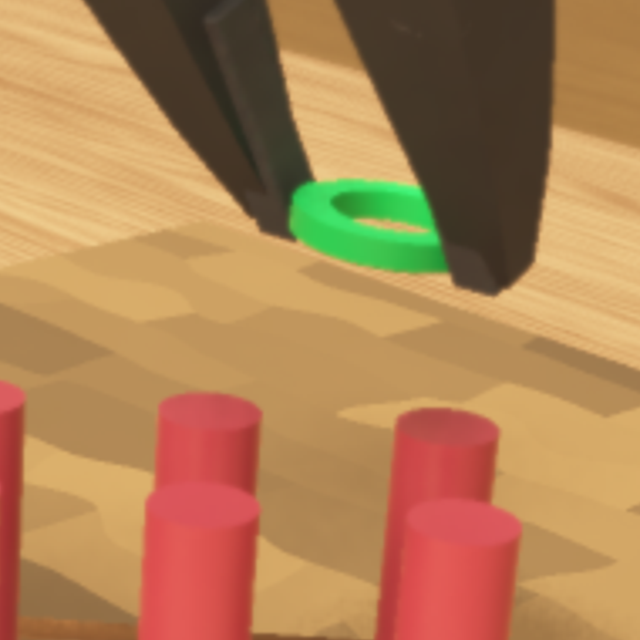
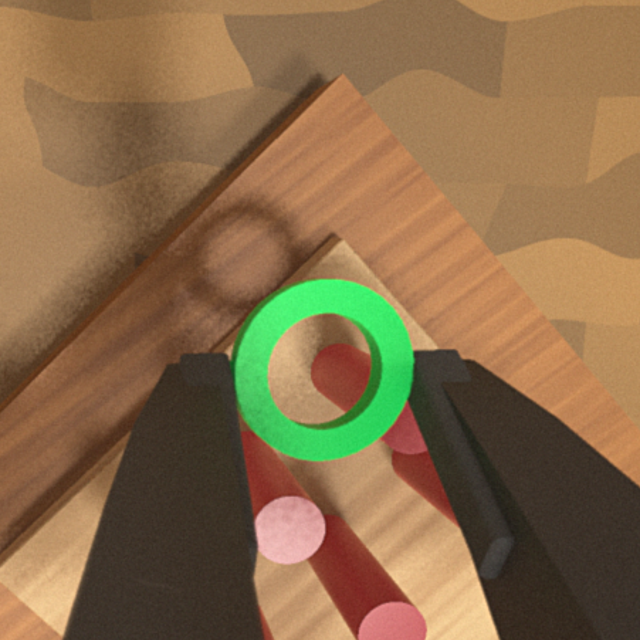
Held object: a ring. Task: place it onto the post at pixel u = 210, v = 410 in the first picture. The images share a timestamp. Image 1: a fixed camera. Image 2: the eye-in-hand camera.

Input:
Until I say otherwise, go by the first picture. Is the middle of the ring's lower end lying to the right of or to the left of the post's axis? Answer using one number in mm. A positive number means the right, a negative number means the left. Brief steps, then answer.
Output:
Leading end at (389, 240), post at (210, 410)
Gap along the axis ≈ 15.7 mm
Pushed straight on, it lands at (378, 356)
Its miss has a component of 163.5 px to the right
Scale that way ≈ 7.96 px/mm
Offset = 163.5 / 7.96 = 20.5 mm
Final answer: +20.5

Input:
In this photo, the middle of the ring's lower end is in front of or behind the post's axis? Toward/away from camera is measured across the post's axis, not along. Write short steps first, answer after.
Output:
The first picture: leading end at (389, 240), post at (210, 410)
The second picture: leading end at (316, 368), post at (289, 530)
Let g be the gap along the axis, d the offset away from the first picture's camera, and s the offset to the right in the first picture
s ≈ 20.5 mm
In the first picture it looks 23.2 mm out along the axis: 0.93 g + 0.36 d - 0.01 s = 23.2
In the second picture it looks -18.0 mm out along the axis: 0.44 g - 0.88 d - 0.17 s = -18.0
Solving: g = 15.7 mm, d = 24.4 mm
Final answer: Behind

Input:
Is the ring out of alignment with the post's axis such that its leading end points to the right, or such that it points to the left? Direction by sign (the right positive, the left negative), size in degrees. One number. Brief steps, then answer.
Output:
Leading end at (389, 240)
10 mm back along its center line: (402, 165)
If it were straight, that would be at (396, 164)
The difference has a component of 5.5 px to the right
At about 7.95 px/mm, that's 5.5 / 7.95 = 0.7 mm
Its rear end leans asin(0.7 / 10) = 4° that way, so its leading end points to the left
Final answer: -4

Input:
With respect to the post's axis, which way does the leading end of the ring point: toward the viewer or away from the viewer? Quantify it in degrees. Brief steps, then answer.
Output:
Leading end at (389, 240)
10 mm back along its center line: (402, 165)
If it were straight, that would be at (396, 164)
The difference has a component of 0.3 px toward the viewer
At about 2.07 px/mm, that's 0.3 / 2.07 = 0.1 mm
Its rear end leans asin(0.1 / 10) = 1° that way, so its leading end points away from the viewer
Final answer: 1° away

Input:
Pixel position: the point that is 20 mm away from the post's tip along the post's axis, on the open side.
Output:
(220, 253)

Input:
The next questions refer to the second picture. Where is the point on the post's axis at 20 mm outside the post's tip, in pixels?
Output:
(320, 582)

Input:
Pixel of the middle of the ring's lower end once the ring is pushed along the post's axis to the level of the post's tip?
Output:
(290, 350)
